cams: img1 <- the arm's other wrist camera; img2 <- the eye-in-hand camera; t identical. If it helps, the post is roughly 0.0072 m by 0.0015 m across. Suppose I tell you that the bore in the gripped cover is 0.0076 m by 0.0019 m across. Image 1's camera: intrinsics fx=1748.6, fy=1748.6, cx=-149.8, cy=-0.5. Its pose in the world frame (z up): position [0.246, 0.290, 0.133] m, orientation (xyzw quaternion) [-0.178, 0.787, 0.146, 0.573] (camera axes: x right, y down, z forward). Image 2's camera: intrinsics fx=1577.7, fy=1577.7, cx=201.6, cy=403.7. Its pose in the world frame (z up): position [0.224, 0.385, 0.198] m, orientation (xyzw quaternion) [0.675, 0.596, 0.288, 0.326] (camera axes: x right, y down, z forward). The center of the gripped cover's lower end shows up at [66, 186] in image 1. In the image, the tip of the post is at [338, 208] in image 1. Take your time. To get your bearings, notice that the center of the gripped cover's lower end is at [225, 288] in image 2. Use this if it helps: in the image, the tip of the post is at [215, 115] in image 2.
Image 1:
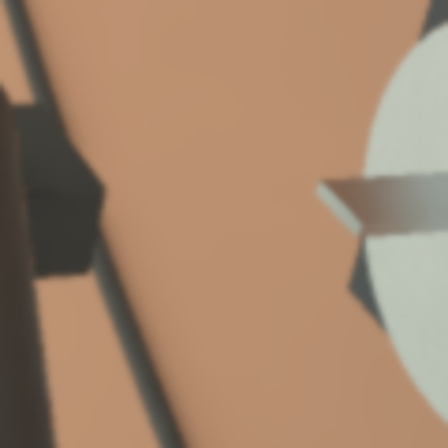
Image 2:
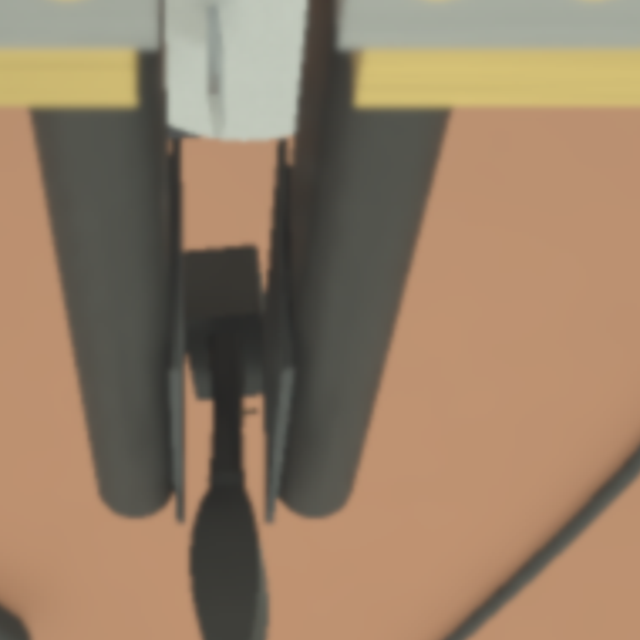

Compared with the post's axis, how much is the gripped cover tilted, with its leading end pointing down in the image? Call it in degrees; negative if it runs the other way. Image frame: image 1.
0.0

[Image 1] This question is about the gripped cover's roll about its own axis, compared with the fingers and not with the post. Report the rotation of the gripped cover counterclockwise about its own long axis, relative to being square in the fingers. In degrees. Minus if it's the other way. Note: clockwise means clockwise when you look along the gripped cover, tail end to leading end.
7.5

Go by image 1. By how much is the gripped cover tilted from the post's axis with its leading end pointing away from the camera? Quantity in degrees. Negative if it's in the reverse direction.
0.0

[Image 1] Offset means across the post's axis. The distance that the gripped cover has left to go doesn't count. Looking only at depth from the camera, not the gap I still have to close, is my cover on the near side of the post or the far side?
It's on the far side.

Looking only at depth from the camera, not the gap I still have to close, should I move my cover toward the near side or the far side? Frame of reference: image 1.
Toward the near side.

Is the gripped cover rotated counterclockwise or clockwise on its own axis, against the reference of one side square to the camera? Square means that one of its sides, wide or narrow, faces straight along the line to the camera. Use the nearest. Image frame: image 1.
clockwise

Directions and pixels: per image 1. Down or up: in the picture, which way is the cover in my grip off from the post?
up
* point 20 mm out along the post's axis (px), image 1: [136, 222]
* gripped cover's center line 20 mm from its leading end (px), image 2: [227, 418]
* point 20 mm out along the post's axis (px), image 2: [216, 228]
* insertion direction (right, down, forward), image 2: [0.00, -0.78, 0.62]
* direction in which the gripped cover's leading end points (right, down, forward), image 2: [0.00, -0.78, 0.62]
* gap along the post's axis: 23.7 mm
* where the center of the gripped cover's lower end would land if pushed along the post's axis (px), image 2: [224, 154]
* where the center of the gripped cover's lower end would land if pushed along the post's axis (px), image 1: [300, 171]

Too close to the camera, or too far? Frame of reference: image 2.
Too far.
